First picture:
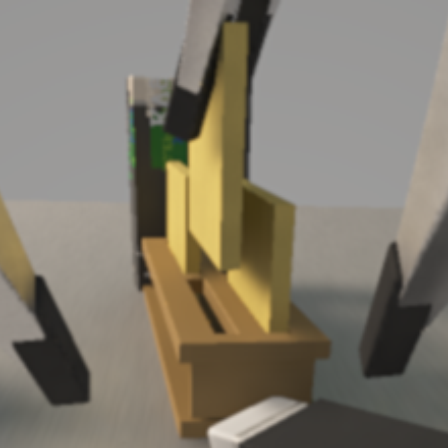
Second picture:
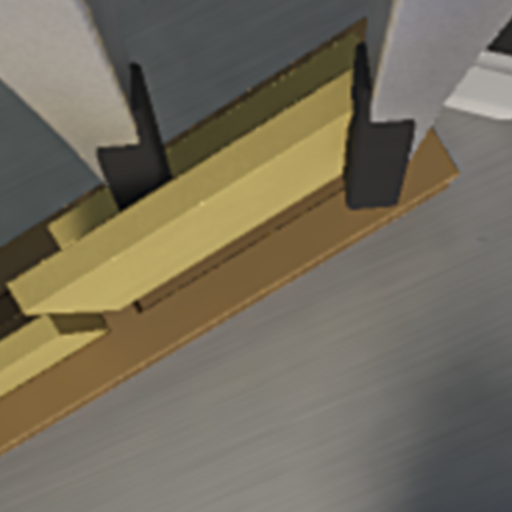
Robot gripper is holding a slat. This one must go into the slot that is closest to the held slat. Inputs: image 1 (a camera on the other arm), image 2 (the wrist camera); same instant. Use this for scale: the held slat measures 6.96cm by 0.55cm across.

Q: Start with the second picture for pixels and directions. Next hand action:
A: It's lined up and straight, so guide it straight in.
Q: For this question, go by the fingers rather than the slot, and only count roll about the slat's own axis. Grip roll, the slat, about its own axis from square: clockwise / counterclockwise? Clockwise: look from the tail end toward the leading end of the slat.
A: Counterclockwise
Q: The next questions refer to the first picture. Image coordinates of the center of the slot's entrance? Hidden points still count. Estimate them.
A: (209,302)
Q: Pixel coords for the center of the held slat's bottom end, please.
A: (211,247)
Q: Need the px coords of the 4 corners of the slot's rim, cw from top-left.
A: (187,278), (203,278), (237,333), (215,333)
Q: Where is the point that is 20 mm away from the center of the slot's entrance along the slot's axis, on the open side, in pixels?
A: (209,236)
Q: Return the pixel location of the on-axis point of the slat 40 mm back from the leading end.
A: (213,98)
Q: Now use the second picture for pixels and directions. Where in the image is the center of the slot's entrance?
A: (261,221)
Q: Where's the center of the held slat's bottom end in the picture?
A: (250,213)
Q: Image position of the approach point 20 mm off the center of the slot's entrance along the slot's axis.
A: (251,213)
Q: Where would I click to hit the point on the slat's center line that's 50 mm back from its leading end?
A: (213,183)
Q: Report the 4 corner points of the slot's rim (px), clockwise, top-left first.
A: (125,289), (388,128), (402,151), (139,311)
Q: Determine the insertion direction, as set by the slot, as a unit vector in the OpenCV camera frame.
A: [0.11, -0.05, 0.99]
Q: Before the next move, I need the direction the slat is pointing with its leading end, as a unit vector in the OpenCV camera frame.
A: [0.11, -0.05, 0.99]
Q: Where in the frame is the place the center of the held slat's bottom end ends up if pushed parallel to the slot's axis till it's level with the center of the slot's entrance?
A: (259,220)
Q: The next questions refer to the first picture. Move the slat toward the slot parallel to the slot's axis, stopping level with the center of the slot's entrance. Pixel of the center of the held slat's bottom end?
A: (210,302)
